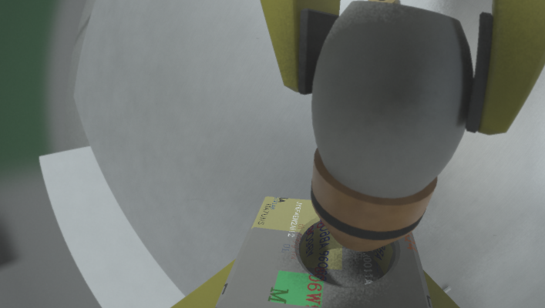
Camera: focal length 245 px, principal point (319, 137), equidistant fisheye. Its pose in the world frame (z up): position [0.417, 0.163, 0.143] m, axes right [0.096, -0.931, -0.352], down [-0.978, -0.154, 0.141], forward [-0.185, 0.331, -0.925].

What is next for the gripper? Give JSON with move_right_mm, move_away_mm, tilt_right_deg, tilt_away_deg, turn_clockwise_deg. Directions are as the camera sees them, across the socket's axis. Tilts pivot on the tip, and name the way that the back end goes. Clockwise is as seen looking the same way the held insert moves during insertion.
{"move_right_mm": -2.3, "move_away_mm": 0.5, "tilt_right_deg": -5, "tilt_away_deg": 5, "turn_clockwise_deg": 0}
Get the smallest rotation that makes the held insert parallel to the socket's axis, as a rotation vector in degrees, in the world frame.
[-1, 4, 5]
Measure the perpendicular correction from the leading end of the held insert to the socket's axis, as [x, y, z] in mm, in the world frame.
[0.0, 2.3, -0.1]
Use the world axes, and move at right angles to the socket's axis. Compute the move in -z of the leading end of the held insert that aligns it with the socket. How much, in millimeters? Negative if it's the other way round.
0.1
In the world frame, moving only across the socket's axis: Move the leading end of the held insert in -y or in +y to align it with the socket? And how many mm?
2.3 mm +y
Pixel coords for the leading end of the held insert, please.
(359, 226)
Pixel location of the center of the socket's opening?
(348, 244)
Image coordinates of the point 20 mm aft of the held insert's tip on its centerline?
(377, 159)
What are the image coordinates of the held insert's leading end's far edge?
(362, 206)
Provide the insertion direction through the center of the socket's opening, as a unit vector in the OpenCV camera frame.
[-0.01, 0.92, 0.39]
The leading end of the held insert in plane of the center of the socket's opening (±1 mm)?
no
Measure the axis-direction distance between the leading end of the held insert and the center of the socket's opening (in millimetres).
7.4
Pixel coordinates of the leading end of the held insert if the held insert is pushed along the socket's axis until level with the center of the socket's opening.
(356, 246)
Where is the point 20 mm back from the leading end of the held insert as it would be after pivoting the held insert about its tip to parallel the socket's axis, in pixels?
(369, 154)
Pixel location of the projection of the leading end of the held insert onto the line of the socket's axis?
(350, 224)
